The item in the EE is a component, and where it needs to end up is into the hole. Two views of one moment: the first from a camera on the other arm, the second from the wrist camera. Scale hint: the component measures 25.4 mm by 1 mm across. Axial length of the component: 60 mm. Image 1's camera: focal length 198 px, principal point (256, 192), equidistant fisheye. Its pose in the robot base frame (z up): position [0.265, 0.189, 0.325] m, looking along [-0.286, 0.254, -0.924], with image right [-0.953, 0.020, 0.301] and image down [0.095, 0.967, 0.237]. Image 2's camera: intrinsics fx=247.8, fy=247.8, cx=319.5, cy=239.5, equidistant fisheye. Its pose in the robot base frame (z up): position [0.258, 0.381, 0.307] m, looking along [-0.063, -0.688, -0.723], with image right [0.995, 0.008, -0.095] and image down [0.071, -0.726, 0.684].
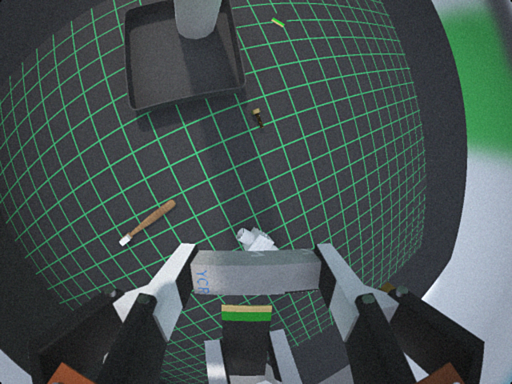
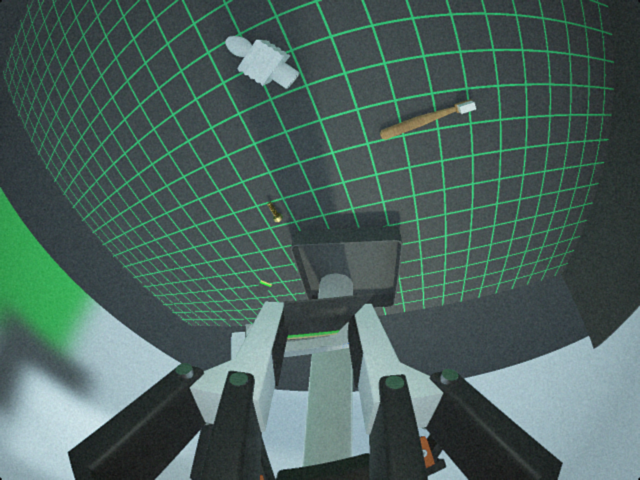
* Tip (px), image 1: (246, 305)
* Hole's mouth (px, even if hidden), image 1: (251, 288)
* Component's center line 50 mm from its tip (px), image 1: (245, 366)
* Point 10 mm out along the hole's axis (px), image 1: (251, 304)
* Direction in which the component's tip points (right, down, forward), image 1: [0.04, -1.00, 0.01]
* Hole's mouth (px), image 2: (305, 338)
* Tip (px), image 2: (311, 336)
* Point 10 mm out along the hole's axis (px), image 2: (305, 333)
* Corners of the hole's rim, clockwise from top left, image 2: (281, 339), (329, 333), (329, 335), (281, 342)
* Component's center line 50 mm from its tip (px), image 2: (325, 308)
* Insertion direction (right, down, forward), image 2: [-0.06, 0.60, 0.80]
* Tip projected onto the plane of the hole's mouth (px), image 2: (310, 340)
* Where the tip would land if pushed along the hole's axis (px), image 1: (246, 290)

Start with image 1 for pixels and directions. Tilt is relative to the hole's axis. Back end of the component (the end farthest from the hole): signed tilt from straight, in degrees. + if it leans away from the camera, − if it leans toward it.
-5°

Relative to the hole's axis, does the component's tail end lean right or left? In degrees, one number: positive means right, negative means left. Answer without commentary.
-3

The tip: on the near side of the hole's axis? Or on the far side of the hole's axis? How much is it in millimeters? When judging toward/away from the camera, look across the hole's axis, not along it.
Near side, 1.8 mm

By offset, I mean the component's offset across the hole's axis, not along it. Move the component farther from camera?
Yes

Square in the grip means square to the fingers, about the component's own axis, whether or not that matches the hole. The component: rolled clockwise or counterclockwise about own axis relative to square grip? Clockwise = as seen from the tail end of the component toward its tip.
Counterclockwise

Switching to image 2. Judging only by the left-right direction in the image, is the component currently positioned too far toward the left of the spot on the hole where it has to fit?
No
